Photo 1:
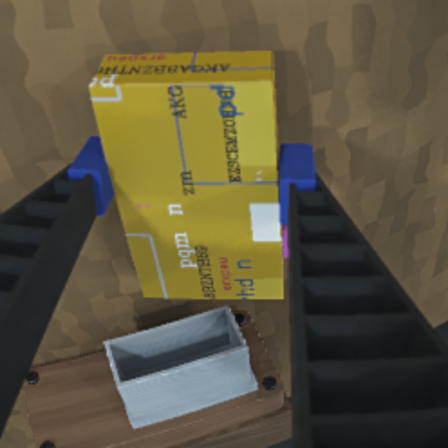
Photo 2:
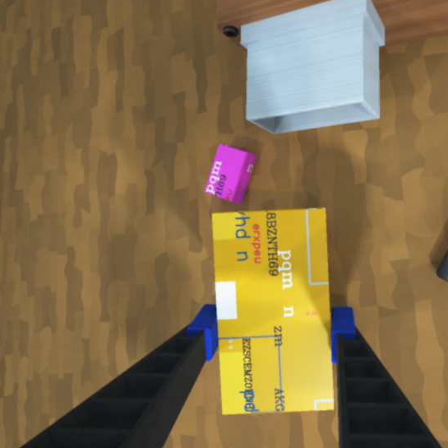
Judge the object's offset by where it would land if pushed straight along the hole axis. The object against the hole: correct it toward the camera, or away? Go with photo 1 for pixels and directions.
toward the camera

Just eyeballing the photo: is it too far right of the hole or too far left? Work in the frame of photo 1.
It's too far right.

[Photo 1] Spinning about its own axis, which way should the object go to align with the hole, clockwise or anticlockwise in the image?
It should go anticlockwise.

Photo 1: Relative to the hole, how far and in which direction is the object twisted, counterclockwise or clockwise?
It's twisted 24° clockwise.

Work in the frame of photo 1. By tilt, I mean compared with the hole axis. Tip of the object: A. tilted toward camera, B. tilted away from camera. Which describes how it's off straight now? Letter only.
A

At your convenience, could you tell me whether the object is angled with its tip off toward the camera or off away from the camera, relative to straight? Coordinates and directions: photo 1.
Toward

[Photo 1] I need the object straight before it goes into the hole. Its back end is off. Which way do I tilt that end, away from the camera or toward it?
Toward the camera.
